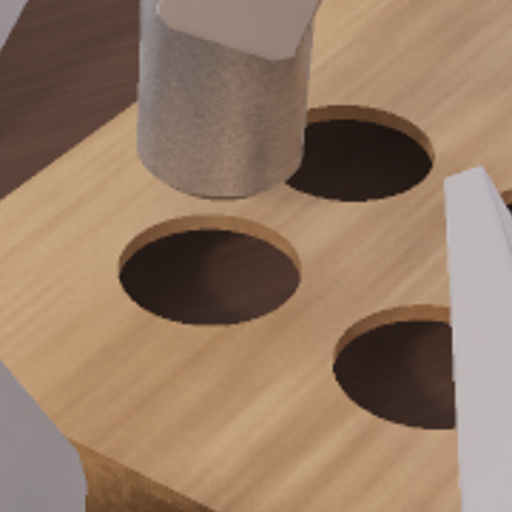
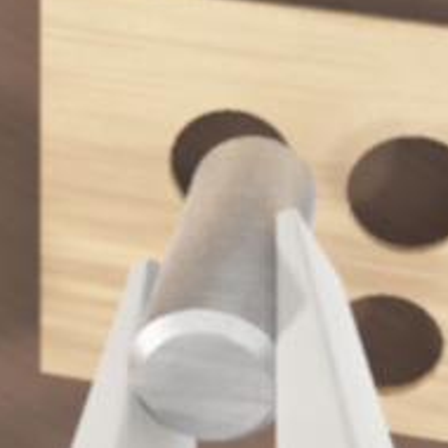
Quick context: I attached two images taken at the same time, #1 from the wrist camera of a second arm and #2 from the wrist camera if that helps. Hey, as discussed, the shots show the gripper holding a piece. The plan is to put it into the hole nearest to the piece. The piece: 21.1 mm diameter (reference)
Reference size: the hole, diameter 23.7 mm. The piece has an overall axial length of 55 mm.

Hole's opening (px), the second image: (231, 169)
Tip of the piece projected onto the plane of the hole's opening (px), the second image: (265, 159)
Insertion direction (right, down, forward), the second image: [0.16, -0.46, 0.87]
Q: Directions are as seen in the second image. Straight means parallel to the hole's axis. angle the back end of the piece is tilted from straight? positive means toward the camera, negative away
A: -2°
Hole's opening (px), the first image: (209, 268)
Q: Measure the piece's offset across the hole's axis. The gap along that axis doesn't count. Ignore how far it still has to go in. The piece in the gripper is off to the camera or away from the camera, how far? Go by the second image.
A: To the camera, 4 mm.
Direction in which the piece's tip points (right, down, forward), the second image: [0.14, -0.50, 0.86]
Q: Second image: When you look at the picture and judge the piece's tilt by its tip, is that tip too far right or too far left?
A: The tip is too far left.
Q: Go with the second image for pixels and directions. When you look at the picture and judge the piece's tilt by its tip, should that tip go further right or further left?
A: The tip should go further right.
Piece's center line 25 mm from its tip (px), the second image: (236, 264)
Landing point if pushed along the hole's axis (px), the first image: (217, 237)
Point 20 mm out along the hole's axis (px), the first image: (210, 138)
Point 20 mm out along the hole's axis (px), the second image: (212, 219)
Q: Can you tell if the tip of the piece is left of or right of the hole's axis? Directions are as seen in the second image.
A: Right
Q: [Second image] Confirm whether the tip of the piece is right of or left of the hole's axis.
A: Right
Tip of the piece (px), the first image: (218, 161)
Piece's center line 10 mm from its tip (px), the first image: (222, 95)
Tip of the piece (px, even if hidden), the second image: (256, 187)
